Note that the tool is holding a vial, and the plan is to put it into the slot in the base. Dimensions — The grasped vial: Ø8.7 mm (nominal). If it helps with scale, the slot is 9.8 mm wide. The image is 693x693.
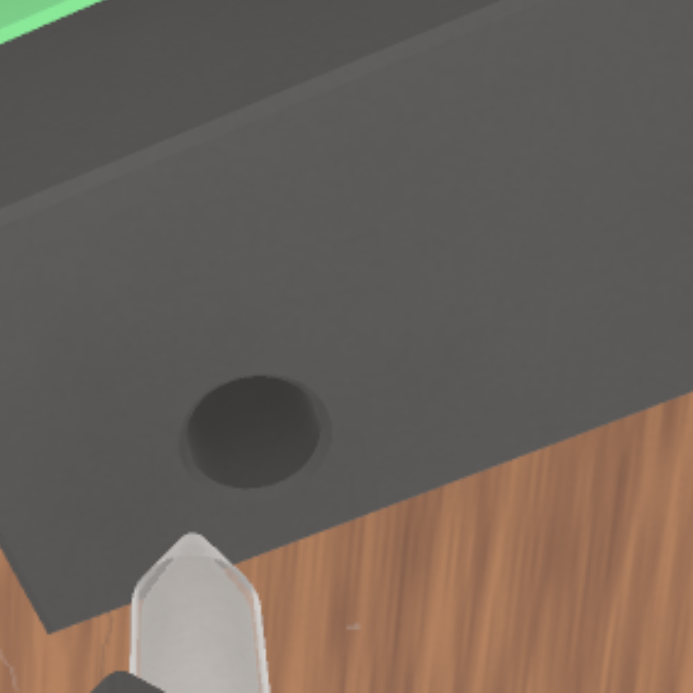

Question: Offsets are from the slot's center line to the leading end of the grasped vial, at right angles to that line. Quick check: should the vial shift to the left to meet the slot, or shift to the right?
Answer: It should shift to the right.

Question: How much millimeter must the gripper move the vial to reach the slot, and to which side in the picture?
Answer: 6.6 mm to the right

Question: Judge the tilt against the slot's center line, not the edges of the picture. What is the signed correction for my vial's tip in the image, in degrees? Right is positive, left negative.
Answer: -7°

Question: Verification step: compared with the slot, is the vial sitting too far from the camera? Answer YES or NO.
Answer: YES

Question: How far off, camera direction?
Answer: 4.7 mm too far from the camera.

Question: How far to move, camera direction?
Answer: 4.7 mm toward the camera.

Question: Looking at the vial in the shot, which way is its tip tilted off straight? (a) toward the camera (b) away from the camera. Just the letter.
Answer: b

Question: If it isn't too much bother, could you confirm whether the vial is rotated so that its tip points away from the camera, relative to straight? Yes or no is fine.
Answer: Yes
